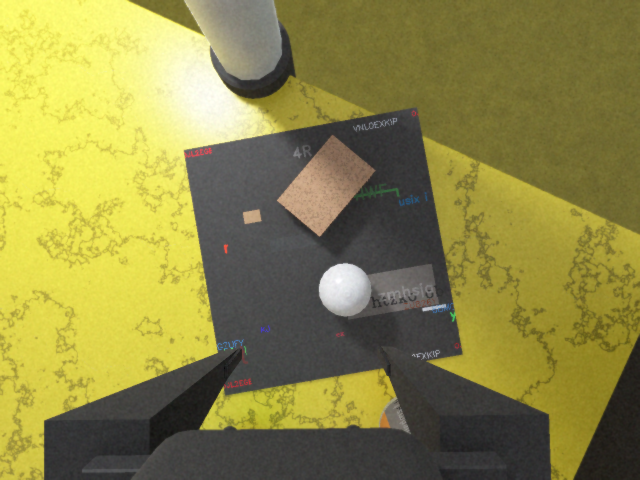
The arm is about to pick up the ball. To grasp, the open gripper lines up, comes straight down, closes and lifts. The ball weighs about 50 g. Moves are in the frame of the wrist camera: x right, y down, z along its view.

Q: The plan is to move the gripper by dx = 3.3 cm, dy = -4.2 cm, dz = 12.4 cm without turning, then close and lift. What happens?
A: A finger catches its edge, and pushes it aside.

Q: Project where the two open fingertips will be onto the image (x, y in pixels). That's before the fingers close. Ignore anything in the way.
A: (306, 265) and (384, 263)

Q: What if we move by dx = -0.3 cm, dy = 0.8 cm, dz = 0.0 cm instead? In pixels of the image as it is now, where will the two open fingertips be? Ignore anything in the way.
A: (237, 366) and (372, 364)

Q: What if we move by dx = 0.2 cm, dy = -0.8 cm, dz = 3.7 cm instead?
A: (258, 321) and (369, 319)

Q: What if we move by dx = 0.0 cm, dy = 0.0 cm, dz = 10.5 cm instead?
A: (272, 309) and (355, 308)

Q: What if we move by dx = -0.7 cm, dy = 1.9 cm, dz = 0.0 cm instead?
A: (231, 385) and (366, 384)

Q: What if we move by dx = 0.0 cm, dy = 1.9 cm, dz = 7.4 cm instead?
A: (265, 340) and (359, 339)

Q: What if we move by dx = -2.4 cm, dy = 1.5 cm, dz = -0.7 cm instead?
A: (196, 385) and (337, 383)

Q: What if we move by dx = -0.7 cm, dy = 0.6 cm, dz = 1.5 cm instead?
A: (237, 353) and (361, 351)

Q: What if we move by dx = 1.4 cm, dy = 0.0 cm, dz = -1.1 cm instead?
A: (262, 361) and (407, 359)
